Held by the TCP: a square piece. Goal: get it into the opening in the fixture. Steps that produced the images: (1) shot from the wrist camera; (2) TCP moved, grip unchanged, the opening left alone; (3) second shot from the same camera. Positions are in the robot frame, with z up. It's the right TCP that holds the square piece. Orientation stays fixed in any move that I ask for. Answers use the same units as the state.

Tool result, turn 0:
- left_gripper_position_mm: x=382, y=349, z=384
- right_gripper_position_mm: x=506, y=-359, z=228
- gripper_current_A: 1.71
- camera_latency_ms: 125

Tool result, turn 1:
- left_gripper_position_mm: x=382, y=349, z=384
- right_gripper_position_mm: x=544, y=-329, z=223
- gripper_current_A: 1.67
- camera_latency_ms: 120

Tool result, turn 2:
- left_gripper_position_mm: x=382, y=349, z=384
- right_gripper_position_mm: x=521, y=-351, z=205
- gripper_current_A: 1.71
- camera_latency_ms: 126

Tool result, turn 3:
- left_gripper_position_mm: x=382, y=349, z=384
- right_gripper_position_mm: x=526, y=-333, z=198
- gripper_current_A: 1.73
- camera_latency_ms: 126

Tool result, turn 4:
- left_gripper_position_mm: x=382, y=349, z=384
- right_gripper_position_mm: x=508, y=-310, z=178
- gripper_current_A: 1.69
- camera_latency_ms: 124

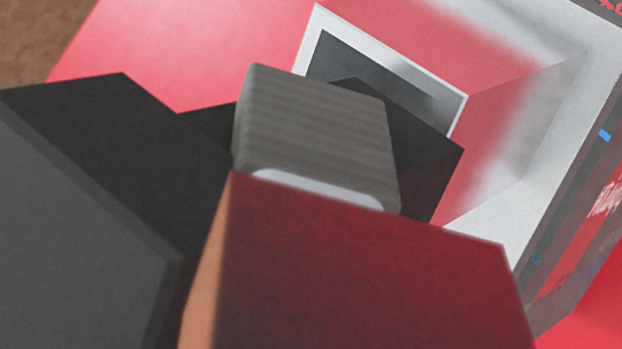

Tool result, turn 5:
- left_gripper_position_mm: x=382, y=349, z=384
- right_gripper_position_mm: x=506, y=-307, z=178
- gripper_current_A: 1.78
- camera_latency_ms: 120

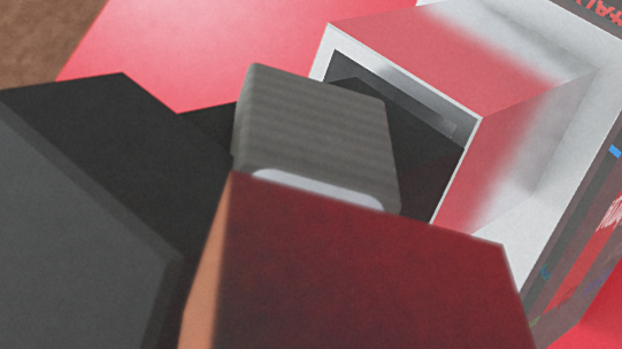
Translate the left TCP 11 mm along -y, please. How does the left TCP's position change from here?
x=0, y=-11, z=0
